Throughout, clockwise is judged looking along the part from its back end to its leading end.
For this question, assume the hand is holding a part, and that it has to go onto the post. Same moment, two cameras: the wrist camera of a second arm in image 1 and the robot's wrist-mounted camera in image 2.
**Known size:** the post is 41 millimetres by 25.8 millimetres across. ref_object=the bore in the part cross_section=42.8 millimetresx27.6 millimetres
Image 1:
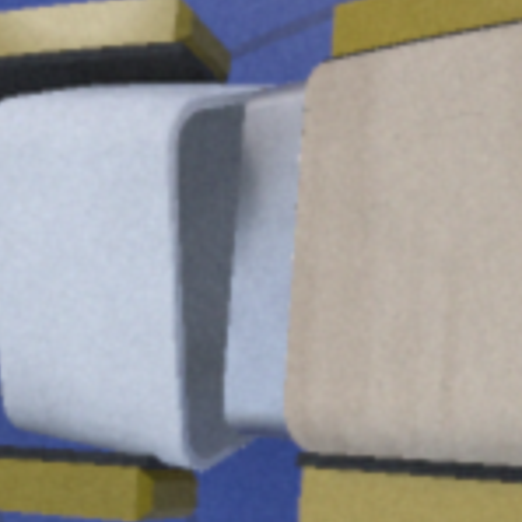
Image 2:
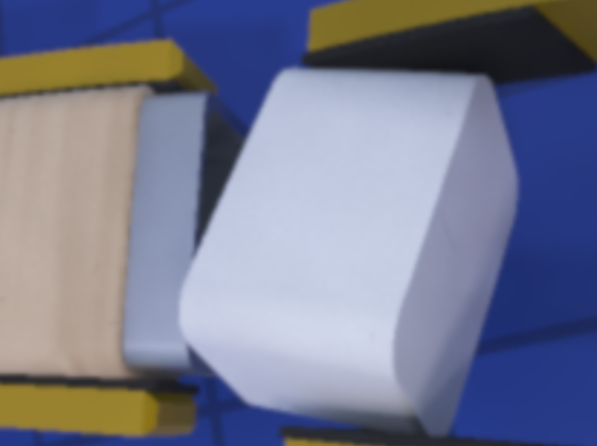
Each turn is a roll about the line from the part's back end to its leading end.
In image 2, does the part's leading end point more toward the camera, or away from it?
away
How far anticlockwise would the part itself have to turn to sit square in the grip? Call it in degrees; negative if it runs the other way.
22
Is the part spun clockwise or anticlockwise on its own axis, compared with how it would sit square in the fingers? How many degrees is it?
clockwise, 22°
